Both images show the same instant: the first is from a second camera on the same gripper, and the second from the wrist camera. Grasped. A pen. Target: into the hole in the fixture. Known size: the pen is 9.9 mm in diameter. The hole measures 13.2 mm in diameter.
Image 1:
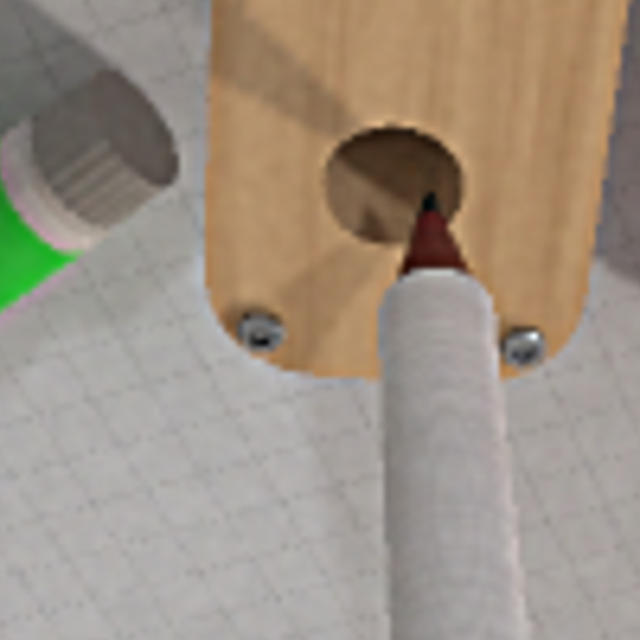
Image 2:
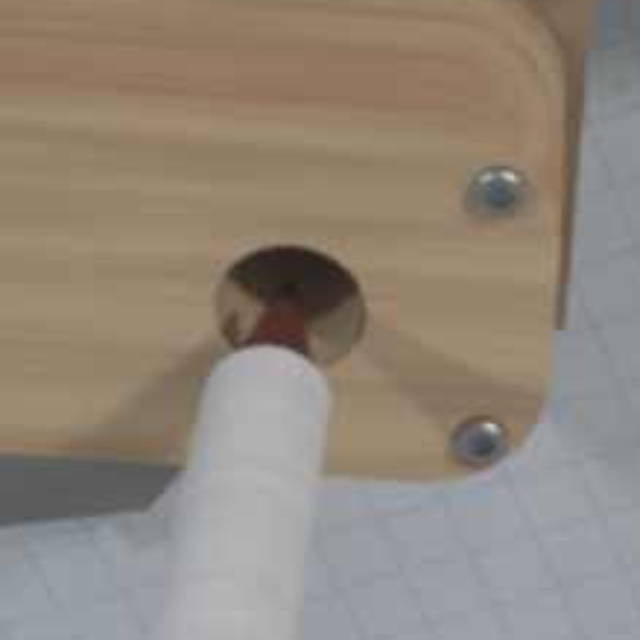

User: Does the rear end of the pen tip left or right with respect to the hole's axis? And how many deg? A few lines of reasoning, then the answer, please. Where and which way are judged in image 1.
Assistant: Leading end at (430,196)
50 mm back along its center line: (455,600)
If it were straight, that would be at (436,589)
The difference has a component of 19.3 px right
At about 13.74 px/mm, that's 19.3 / 13.74 = 1.4 mm
Its rear end leans asin(1.4 / 50) = 2° that way, so its leading end points left
=> 2° right

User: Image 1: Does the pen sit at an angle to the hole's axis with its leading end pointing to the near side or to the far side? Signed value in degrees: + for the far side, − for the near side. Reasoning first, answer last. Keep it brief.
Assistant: If it were straight, the pen would be seen about 35° from end-on
It's seen about 36° from end-on
Its rear end leans 36 - 35 = 1° to the far side, so its leading end points to the near side
=> -1
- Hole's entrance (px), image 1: (393,187)
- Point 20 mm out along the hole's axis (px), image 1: (390,322)
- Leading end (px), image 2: (289,285)
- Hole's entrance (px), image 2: (290,310)
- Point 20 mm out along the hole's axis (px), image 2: (259,454)
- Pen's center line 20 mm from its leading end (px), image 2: (263,422)
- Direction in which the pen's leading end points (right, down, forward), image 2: [0.00, -0.38, 0.93]
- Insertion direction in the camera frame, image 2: [0.03, -0.40, 0.91]
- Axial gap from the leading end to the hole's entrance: 1.2 mm
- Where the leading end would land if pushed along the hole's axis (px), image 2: (291,277)
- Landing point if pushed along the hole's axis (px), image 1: (430,189)
